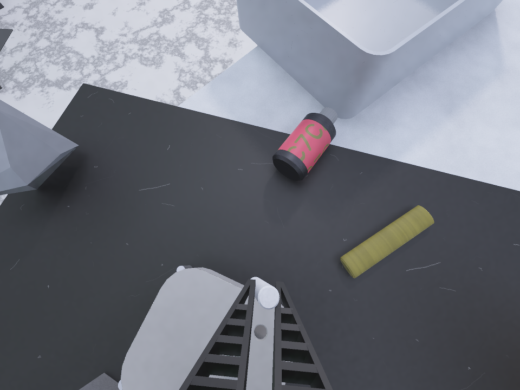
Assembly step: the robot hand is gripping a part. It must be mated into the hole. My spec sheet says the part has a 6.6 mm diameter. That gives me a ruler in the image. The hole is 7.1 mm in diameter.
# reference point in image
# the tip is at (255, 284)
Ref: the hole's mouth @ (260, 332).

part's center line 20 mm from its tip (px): (260, 289)
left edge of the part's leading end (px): (249, 284)
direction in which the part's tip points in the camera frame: [-0.13, 0.30, 0.94]
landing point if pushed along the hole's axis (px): (257, 279)
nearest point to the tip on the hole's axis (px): (258, 352)

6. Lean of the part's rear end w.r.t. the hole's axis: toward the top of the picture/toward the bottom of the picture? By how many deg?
0.3° down

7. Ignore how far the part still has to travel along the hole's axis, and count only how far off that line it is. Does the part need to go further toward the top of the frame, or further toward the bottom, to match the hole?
Further toward the bottom

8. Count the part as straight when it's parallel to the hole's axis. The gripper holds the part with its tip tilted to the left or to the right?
The tip is tilted to the left.

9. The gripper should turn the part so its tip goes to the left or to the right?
So the tip goes to the right.
